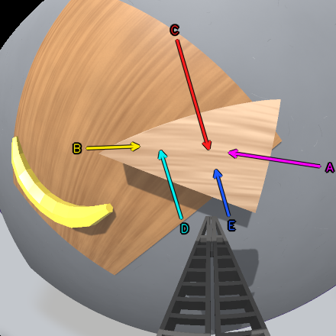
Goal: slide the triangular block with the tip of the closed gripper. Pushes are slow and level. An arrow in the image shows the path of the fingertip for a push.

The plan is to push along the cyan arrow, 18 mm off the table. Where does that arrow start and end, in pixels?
From (181, 218) to (160, 151)

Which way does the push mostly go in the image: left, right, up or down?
up

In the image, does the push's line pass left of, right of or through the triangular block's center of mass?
Left of it

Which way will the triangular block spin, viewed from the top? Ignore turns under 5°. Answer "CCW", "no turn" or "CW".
CW
